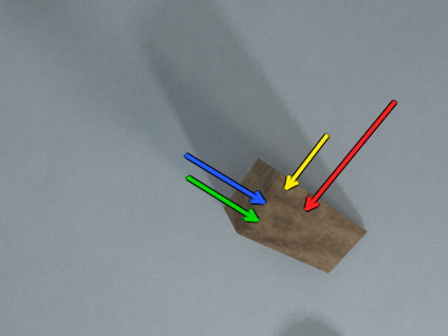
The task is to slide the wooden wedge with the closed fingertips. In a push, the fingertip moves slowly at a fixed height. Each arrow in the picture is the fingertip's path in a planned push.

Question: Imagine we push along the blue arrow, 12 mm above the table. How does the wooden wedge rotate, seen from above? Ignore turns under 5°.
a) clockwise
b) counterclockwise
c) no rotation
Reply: c

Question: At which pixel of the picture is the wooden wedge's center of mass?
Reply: (287, 216)
